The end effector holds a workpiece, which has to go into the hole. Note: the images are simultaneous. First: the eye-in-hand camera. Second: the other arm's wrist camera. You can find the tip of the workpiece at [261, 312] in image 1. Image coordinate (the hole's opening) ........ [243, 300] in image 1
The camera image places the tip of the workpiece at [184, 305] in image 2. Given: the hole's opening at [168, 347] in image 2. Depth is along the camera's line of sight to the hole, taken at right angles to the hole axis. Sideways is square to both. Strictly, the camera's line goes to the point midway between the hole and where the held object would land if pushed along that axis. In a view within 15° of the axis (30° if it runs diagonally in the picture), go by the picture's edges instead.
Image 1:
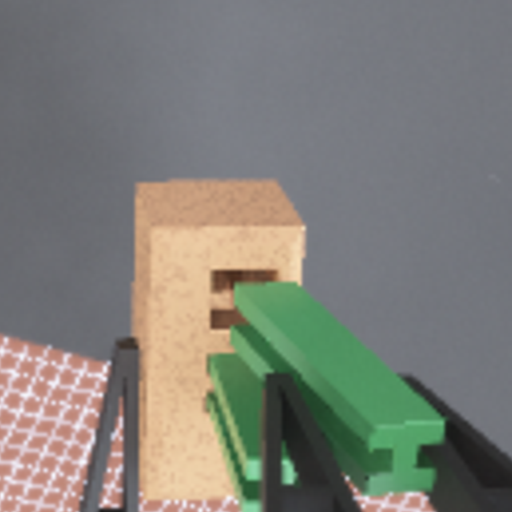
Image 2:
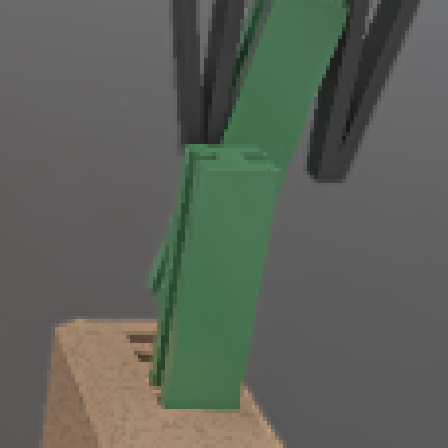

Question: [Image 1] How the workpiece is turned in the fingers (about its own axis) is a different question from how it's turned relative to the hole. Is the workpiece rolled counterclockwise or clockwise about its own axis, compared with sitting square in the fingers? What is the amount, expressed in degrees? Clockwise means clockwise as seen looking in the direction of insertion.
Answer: 0°
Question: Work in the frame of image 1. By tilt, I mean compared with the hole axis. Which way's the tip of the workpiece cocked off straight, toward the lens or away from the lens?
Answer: Toward
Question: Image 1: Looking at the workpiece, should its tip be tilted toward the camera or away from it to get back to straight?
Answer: away
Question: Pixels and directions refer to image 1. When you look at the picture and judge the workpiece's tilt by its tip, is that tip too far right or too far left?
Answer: The tip is too far left.
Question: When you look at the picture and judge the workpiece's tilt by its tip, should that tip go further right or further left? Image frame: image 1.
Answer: The tip should go further right.
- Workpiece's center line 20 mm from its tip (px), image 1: [324, 376]
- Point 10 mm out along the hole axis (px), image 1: [257, 330]
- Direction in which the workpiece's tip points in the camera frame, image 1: [-0.24, -0.34, 0.91]
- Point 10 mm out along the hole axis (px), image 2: [179, 275]
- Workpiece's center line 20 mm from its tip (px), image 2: [240, 158]
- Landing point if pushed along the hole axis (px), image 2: [178, 345]
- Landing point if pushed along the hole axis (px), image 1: [254, 295]
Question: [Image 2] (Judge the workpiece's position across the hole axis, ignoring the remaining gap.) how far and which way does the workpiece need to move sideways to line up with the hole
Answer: 1.2 mm left
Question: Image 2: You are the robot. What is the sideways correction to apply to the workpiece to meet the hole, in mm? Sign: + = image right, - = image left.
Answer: -1.2 mm
